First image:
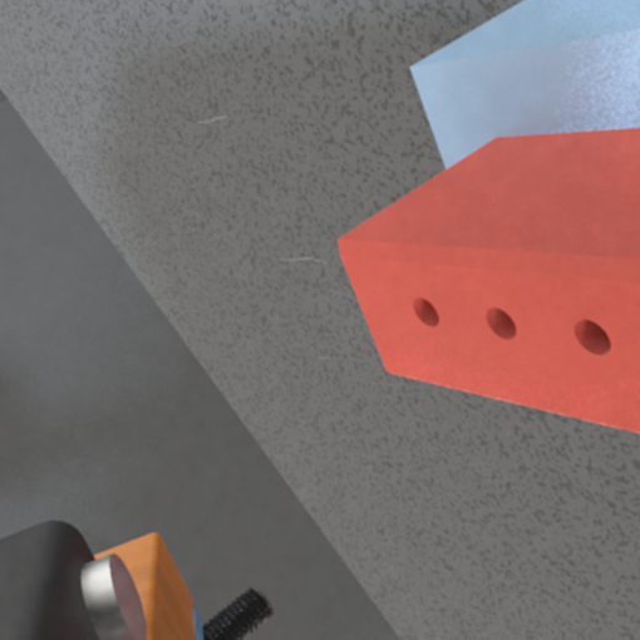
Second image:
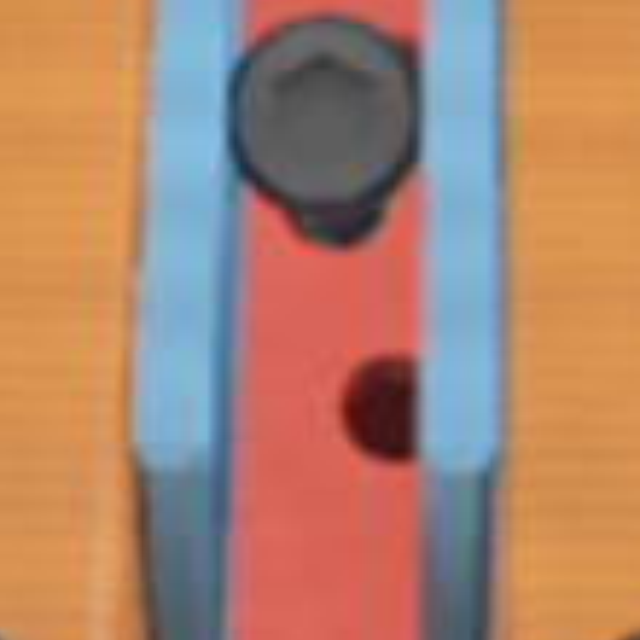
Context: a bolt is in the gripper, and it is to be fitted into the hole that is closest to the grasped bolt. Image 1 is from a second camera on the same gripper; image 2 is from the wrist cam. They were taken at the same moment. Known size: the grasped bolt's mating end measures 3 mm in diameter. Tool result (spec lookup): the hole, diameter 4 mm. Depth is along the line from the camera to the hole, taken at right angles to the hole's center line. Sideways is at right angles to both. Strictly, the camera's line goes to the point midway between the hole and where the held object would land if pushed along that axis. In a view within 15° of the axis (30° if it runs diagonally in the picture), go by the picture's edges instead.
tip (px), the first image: [262, 600]
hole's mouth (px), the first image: [592, 337]
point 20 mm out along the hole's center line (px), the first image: [444, 452]
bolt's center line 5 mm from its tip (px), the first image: [216, 637]
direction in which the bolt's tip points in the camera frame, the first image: [0.79, -0.50, 0.35]
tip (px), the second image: [334, 199]
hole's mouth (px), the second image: [394, 408]
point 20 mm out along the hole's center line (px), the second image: [399, 351]
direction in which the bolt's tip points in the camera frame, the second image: [0.01, 0.15, 0.99]
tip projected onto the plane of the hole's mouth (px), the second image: [342, 353]
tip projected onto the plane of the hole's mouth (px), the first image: [580, 351]
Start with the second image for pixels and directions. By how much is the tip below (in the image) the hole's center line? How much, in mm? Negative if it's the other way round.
-2
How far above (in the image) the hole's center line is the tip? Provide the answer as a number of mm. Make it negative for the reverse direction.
+2
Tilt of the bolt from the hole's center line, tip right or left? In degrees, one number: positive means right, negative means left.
0
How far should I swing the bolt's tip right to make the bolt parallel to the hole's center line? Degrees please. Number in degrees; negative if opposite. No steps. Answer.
0
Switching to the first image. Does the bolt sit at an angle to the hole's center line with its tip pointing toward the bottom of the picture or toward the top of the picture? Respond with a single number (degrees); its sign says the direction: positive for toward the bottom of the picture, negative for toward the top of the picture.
-1
